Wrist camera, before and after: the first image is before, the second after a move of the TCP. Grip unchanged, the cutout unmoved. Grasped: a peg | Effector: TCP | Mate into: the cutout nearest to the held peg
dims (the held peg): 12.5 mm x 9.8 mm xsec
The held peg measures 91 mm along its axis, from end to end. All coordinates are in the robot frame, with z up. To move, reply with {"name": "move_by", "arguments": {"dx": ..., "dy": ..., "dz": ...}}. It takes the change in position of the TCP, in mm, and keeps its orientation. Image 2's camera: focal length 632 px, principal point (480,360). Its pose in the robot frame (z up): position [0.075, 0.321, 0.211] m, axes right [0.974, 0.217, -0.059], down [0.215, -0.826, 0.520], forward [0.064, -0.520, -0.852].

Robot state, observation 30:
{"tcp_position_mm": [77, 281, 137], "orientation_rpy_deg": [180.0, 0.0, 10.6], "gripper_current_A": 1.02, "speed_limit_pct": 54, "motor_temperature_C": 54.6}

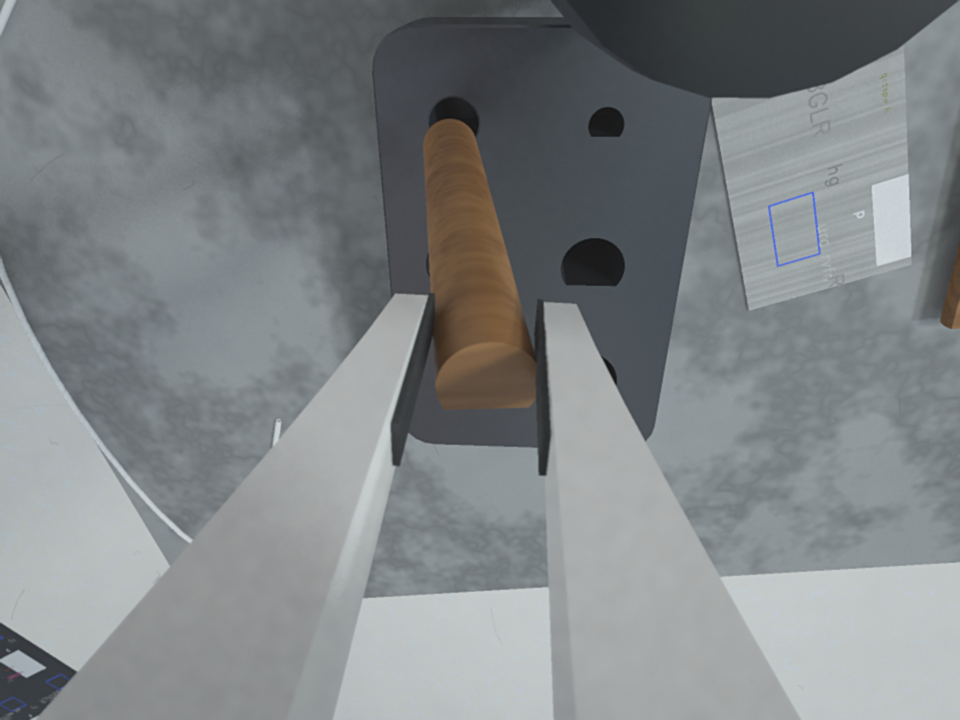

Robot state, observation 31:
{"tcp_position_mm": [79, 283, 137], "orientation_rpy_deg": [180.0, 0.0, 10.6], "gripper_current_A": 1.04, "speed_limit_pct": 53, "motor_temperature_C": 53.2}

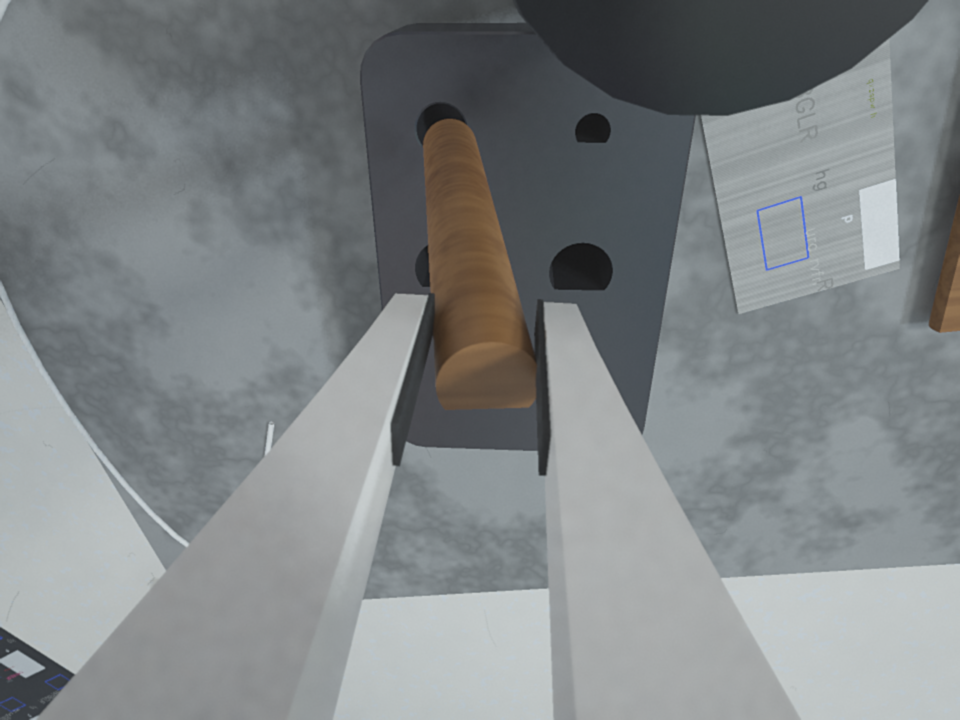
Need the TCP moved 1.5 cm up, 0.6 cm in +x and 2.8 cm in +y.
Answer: {"name": "move_by", "arguments": {"dx": 6, "dy": 28, "dz": 15}}
